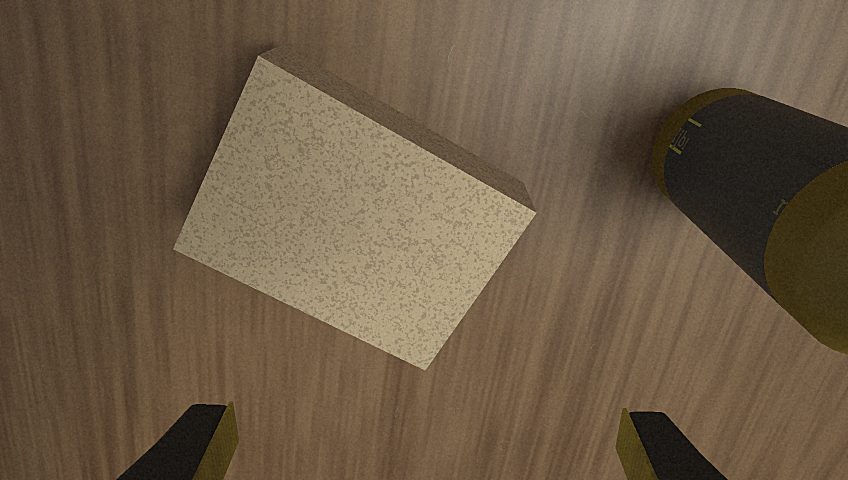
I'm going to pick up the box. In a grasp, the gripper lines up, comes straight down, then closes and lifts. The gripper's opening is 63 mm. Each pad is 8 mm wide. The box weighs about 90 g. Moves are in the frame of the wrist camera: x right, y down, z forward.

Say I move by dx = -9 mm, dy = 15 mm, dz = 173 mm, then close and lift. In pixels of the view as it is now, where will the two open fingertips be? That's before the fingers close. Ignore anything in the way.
(336, 338) and (474, 340)

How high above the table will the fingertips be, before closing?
21 mm

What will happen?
It slips out as the fingers close.
